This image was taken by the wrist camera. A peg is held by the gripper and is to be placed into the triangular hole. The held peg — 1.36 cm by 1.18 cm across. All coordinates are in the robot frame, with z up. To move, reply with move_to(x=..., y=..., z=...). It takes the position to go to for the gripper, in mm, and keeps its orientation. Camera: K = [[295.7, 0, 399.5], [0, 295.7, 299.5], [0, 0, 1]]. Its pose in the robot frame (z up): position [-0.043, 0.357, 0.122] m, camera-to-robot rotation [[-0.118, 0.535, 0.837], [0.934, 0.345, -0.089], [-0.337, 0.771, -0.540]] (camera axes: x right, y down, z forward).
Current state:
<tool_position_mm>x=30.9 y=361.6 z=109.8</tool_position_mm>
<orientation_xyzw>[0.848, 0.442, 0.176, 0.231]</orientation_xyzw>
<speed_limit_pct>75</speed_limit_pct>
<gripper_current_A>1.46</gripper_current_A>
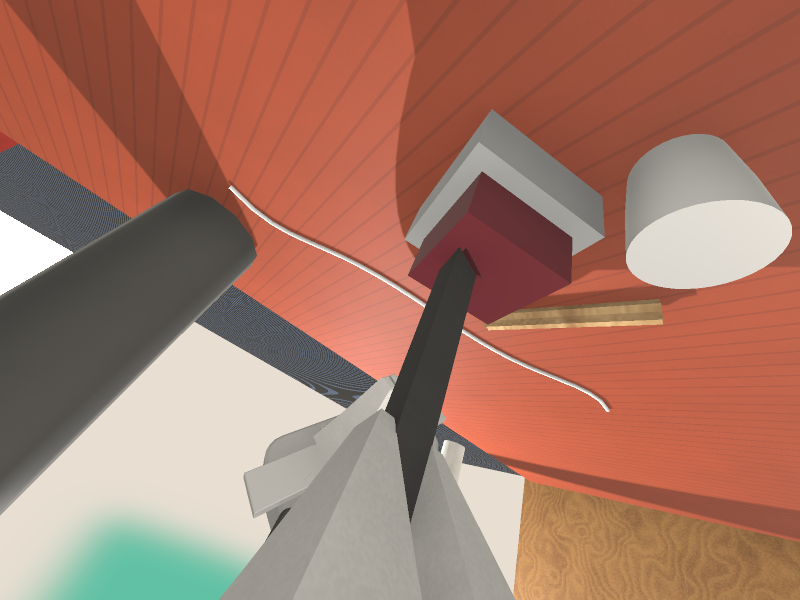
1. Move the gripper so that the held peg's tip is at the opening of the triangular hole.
move_to(x=31.9, y=363.5, z=108.7)
